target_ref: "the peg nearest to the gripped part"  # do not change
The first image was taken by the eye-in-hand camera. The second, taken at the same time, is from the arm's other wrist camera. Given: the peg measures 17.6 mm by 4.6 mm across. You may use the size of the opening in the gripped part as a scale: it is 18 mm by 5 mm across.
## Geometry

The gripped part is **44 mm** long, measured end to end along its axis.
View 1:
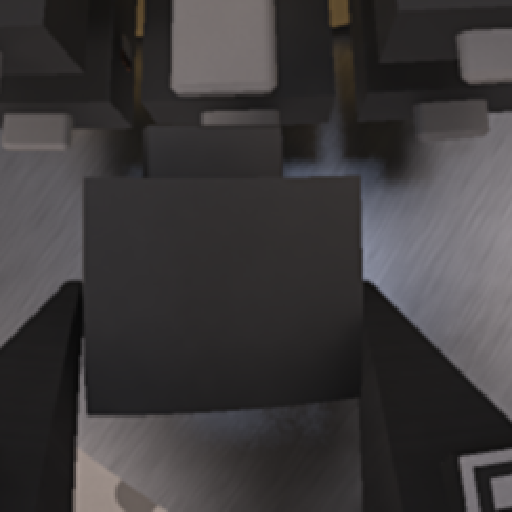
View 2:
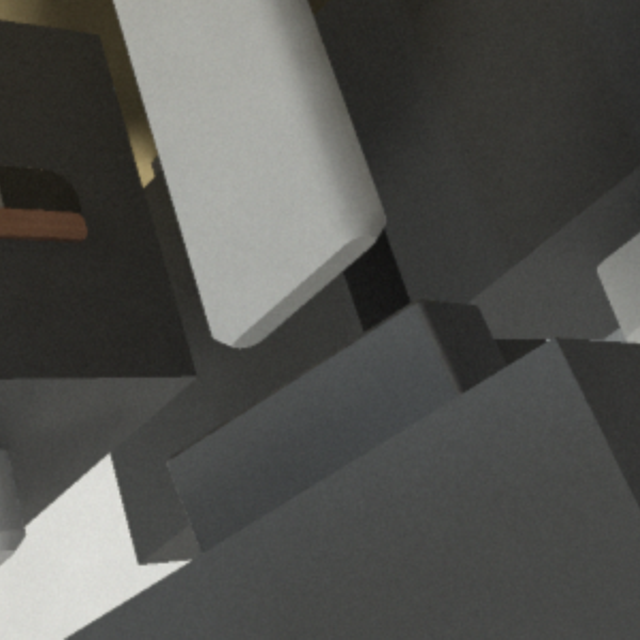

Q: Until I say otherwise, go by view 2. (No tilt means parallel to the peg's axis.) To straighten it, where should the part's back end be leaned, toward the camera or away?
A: It should be leaned toward the camera.
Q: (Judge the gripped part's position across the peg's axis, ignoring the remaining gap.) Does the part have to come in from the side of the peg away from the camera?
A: Yes
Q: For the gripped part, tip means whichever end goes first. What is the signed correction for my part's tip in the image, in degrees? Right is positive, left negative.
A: 5°
